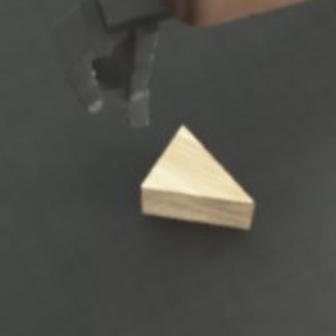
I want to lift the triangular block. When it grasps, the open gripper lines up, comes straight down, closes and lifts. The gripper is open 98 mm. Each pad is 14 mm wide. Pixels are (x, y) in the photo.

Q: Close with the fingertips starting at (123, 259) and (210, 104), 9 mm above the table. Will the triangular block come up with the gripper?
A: Yes.
